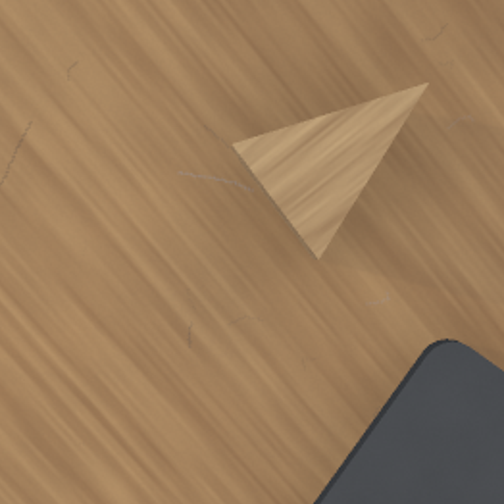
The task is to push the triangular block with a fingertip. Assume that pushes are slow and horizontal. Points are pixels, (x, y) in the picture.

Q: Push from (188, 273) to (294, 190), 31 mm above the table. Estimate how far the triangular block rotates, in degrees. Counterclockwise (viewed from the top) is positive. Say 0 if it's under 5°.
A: 0
